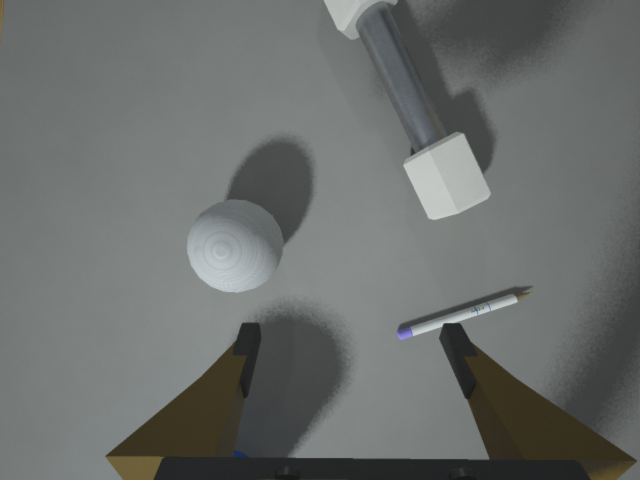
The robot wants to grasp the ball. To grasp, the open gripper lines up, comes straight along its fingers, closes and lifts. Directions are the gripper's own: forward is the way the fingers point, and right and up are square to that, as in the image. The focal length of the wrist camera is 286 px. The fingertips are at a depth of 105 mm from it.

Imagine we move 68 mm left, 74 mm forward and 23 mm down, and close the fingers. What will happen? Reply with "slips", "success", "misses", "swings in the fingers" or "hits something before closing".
slips

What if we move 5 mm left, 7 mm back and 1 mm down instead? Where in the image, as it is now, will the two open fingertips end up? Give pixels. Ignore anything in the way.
(242, 347) and (431, 347)

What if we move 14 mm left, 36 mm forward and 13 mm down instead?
(249, 292) and (381, 293)
